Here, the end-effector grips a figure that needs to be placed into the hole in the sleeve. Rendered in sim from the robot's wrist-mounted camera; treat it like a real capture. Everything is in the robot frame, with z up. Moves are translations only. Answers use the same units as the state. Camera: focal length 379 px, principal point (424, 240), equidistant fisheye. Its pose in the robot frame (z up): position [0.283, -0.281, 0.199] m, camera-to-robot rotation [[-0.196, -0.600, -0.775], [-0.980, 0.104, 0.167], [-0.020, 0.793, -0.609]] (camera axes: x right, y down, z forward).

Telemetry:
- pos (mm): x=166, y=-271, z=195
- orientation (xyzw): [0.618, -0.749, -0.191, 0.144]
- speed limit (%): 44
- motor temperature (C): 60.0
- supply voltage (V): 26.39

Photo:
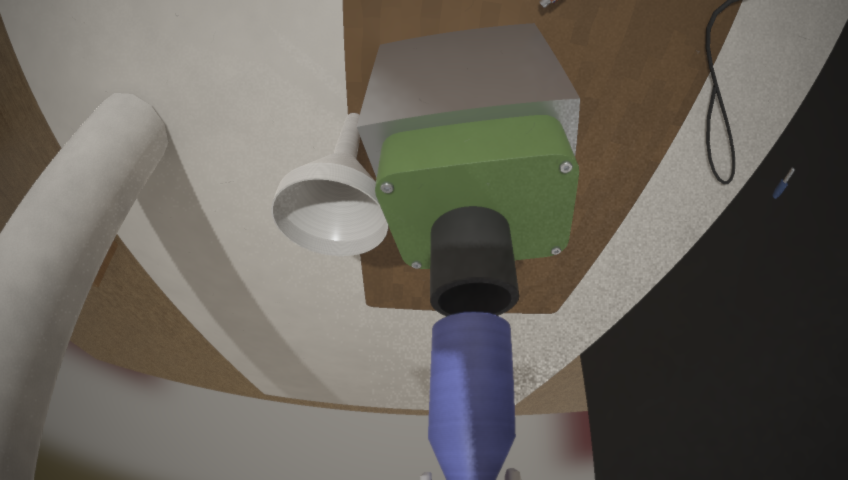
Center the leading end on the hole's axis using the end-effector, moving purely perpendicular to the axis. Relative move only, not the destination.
x=-5, y=-1, z=0

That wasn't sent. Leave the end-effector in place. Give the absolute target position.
x=166, y=-271, z=195
